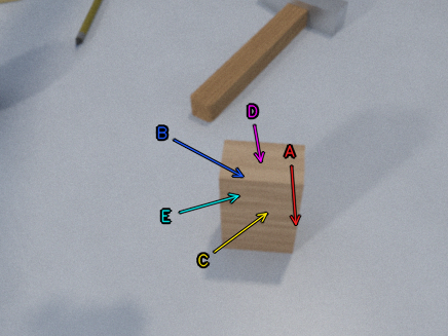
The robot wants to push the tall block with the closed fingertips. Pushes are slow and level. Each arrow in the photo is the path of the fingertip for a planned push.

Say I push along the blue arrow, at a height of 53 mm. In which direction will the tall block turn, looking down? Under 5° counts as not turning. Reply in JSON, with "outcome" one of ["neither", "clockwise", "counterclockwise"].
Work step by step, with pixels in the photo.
The push goes from (174, 139) to (242, 176).
In the photo, it goes mostly right.
The center of mass is at (260, 200). Projected to the push's height, it's at (261, 186).
The push's line passes through the center of mass.
Pushing right, through the center of mass, slides it with almost no turn.
Answer: {"outcome": "neither"}
